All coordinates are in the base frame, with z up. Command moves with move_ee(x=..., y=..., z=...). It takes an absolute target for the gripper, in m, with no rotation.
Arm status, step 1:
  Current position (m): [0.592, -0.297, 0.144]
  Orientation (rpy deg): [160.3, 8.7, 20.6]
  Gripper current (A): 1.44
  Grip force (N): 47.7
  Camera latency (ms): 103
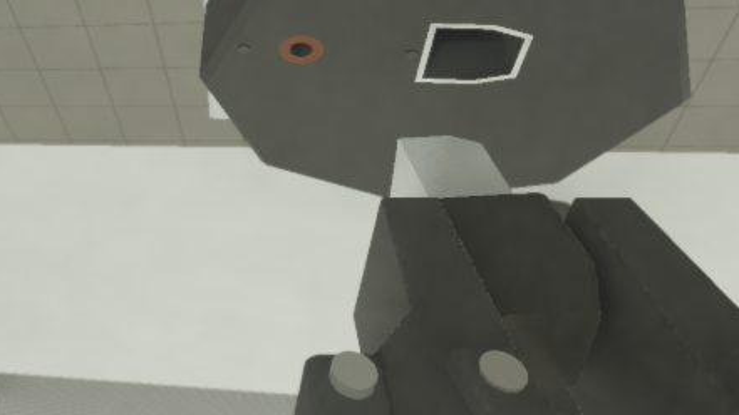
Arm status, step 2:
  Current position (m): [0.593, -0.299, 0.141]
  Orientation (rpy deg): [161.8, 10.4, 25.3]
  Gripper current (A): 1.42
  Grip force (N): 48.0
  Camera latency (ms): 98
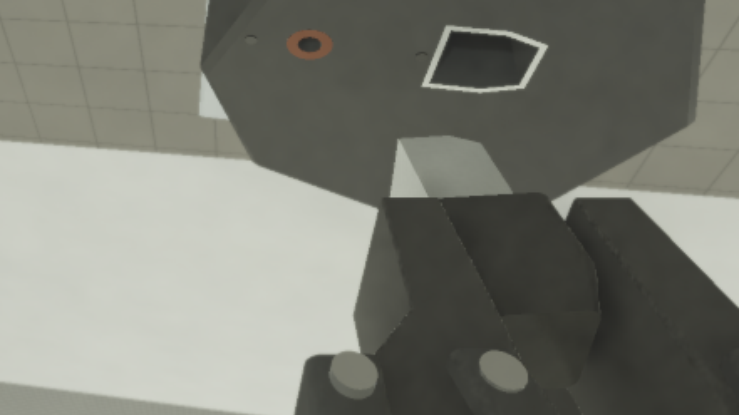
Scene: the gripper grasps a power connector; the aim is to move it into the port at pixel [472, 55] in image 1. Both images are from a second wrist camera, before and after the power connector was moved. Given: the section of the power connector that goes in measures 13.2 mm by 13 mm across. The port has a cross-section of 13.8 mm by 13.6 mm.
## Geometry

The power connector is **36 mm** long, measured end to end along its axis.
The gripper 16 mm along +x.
move_ee(x=0.609, y=-0.299, z=0.141)
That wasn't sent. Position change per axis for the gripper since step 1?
[0.001, -0.002, -0.003]
